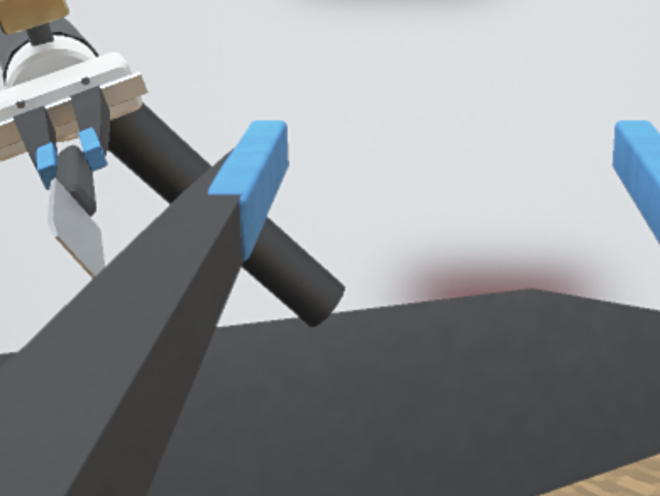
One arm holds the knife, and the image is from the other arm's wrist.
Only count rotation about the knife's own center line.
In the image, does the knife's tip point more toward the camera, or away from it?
Toward
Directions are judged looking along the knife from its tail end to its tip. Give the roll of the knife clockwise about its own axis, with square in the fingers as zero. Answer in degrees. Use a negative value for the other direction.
15.7
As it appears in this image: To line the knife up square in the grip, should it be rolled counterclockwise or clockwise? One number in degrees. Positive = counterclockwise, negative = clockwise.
-15.7
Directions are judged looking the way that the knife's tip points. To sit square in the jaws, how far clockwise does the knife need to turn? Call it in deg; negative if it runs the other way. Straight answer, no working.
-15.7
